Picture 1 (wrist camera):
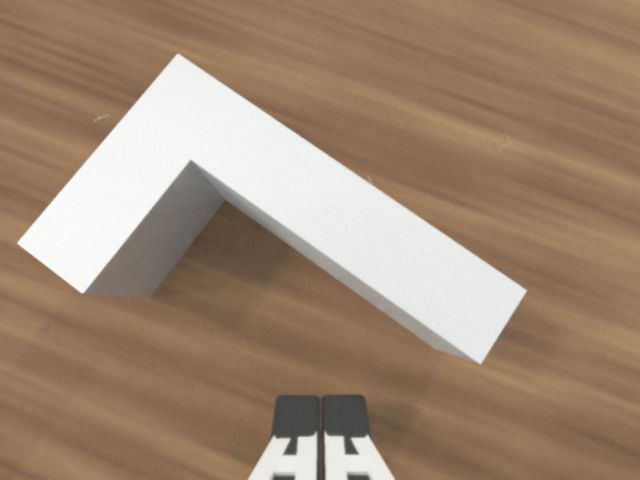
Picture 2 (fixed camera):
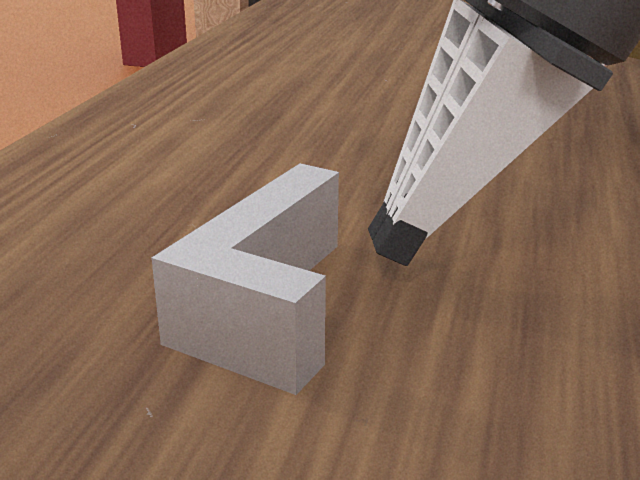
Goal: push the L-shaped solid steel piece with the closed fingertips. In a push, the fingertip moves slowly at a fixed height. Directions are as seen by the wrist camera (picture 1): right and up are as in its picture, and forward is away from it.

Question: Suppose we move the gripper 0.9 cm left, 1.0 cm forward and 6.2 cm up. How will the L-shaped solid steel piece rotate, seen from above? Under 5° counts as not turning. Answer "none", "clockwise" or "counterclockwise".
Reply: counterclockwise

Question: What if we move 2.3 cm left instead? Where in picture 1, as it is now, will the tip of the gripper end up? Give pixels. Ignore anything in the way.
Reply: (214, 417)
